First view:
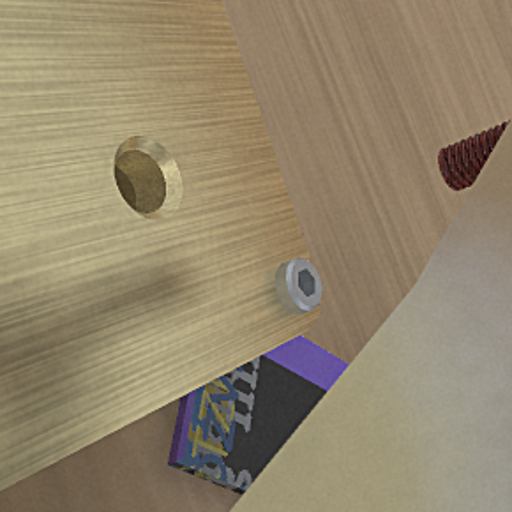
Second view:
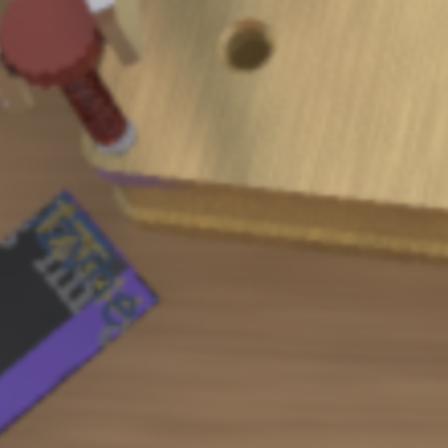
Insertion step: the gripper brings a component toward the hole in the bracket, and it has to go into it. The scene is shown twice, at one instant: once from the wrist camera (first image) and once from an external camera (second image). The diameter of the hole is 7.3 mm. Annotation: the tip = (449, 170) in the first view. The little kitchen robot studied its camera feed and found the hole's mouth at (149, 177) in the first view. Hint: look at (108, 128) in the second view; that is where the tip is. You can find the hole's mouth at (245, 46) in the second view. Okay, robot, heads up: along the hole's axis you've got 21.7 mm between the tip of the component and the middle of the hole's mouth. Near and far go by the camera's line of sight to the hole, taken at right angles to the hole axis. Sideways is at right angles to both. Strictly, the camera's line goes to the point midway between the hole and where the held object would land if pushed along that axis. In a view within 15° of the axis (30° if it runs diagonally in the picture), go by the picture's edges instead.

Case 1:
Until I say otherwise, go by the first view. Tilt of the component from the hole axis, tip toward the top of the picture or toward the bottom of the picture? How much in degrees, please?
Down, 0.5°
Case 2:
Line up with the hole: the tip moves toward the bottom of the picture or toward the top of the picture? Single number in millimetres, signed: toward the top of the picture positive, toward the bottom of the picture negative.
12.8
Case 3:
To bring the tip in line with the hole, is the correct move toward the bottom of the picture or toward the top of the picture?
Up
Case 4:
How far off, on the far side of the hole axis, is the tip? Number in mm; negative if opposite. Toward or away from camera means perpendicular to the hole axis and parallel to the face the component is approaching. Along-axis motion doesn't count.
23.7
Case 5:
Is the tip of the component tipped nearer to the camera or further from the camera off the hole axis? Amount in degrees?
Further, 0.6°
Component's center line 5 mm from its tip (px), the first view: (483, 156)
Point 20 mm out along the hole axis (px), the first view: (302, 110)
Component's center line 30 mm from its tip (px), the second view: (55, 41)
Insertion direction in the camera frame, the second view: [0.10, 0.51, 0.86]
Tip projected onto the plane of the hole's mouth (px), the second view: (145, 184)
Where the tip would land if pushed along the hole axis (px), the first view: (307, 227)
